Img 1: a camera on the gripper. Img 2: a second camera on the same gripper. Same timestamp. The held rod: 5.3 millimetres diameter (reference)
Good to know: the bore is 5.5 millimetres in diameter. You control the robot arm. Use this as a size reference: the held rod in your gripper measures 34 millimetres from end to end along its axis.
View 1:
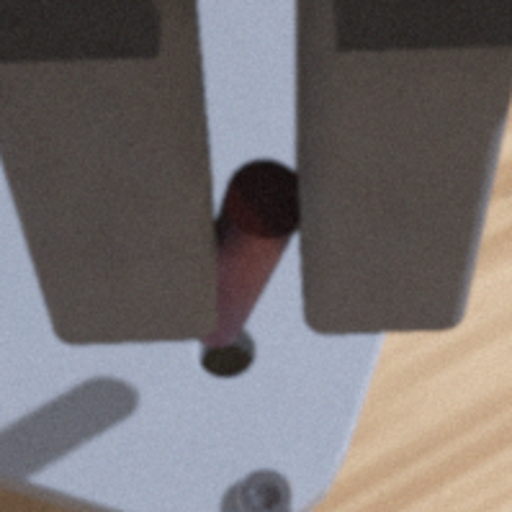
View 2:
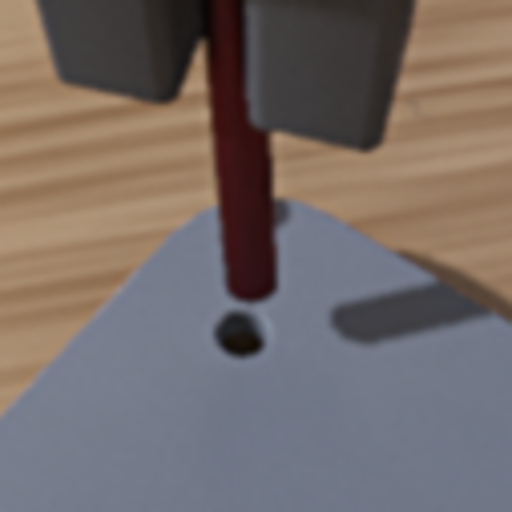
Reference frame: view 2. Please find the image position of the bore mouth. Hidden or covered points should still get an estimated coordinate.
(243, 333)
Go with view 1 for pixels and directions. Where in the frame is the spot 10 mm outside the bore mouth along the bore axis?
(220, 306)
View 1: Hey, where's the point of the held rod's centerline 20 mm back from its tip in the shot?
(240, 259)
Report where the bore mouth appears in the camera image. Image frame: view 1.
(225, 351)
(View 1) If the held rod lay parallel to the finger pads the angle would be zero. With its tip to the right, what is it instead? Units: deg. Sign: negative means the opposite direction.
-8
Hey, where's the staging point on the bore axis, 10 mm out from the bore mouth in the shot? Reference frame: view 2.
(244, 283)
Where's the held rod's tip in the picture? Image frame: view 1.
(215, 318)
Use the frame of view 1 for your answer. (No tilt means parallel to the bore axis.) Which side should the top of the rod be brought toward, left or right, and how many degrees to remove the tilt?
Left, 7°
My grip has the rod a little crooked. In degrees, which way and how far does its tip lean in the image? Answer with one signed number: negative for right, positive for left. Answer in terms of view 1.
7°
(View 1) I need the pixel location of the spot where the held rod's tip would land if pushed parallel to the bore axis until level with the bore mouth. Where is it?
(219, 358)
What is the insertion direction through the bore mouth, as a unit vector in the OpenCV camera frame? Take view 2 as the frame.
[-0.04, 0.57, 0.82]
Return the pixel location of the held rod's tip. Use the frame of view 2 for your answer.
(251, 284)
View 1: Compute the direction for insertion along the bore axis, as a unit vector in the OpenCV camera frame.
[-0.02, 0.32, 0.95]
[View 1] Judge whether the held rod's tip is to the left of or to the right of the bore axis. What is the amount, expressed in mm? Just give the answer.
0.6 mm left
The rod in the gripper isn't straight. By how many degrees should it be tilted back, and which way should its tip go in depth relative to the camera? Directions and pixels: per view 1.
13°, tip toward the camera
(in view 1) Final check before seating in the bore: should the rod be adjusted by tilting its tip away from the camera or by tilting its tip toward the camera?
It should be adjusted by tilting its tip 13° toward the camera.
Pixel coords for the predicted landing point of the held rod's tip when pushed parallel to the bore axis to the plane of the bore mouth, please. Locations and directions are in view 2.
(249, 328)
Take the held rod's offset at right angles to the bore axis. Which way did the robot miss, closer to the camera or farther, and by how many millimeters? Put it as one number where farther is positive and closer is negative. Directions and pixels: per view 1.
-0.7 mm
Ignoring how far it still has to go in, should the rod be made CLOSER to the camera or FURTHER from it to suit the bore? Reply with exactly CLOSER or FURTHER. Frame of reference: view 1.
FURTHER
